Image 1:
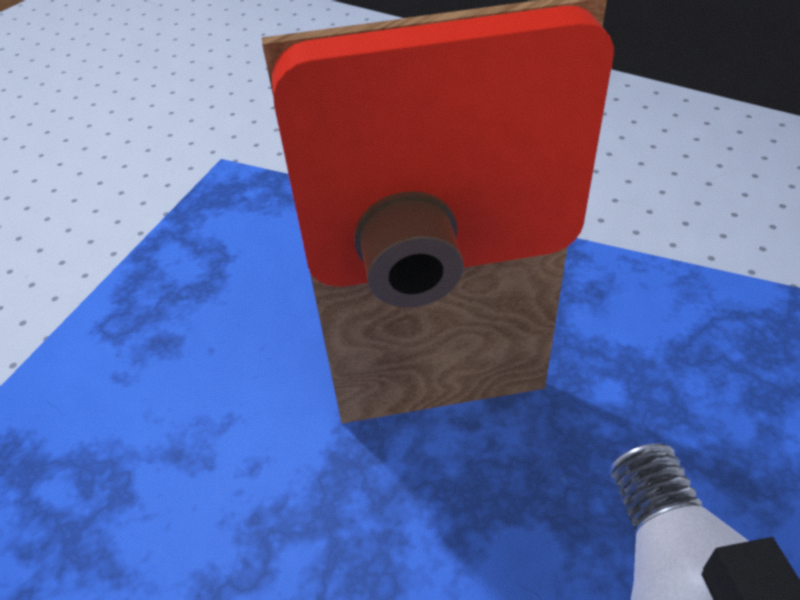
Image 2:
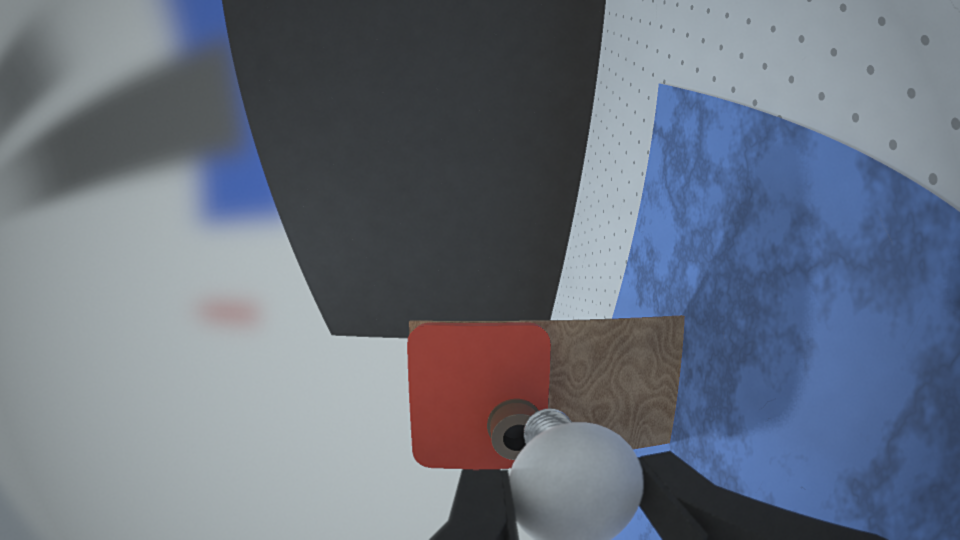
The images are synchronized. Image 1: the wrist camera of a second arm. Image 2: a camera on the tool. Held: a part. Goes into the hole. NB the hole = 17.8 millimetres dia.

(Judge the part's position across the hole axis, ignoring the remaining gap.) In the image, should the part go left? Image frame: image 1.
Yes
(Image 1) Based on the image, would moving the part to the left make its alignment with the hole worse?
No
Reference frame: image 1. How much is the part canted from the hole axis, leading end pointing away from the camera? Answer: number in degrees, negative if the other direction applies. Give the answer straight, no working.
-1
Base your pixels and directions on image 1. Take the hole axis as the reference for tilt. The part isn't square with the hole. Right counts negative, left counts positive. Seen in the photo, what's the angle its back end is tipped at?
-2°
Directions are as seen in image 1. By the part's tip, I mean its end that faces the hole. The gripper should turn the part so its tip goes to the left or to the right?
So the tip goes to the right.
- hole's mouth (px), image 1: (416,274)
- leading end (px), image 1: (640,461)
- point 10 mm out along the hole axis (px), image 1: (421,296)
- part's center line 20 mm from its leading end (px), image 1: (677,537)
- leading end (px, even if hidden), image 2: (547,429)
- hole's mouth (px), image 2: (518,438)
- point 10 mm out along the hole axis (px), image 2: (520,446)
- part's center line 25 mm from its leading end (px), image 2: (564,464)
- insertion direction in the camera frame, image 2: [0.00, -0.01, 1.00]
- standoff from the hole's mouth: 76.2 mm
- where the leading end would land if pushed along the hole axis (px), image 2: (521,369)
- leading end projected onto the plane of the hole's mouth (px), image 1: (545,254)
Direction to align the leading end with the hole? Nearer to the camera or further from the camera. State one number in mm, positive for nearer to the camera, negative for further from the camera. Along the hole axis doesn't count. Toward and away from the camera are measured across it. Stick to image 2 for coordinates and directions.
-40.3
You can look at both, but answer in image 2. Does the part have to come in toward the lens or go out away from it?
out
